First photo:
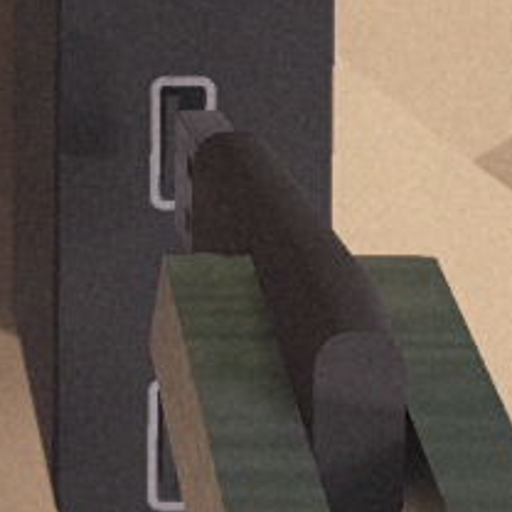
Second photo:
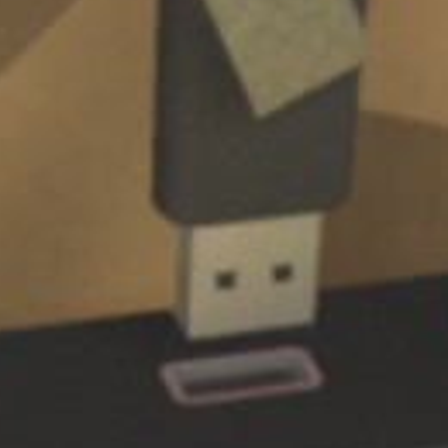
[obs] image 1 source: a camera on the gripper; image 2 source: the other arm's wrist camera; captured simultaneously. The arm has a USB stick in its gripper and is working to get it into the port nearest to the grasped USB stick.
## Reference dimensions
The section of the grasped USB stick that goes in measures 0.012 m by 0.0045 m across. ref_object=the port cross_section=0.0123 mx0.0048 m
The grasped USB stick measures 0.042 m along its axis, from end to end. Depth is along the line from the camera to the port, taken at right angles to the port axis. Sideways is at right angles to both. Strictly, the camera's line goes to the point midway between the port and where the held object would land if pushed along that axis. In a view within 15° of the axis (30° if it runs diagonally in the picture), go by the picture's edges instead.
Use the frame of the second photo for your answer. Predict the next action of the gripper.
It's lined up and straight, so push it straight in.
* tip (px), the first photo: (197, 168)
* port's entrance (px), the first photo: (182, 143)
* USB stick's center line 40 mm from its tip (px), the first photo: (345, 415)
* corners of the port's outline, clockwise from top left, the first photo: (160, 85), (206, 85), (205, 200), (159, 200)
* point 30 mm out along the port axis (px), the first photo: (273, 292)
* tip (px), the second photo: (243, 319)
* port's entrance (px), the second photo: (241, 375)
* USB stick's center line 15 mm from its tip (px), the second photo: (252, 169)
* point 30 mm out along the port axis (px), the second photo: (259, 74)
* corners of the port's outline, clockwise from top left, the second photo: (170, 370), (297, 353), (313, 381), (185, 398)
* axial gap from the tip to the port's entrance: 6.0 mm
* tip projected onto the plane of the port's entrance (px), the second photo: (240, 375)
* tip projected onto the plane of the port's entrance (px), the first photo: (182, 144)
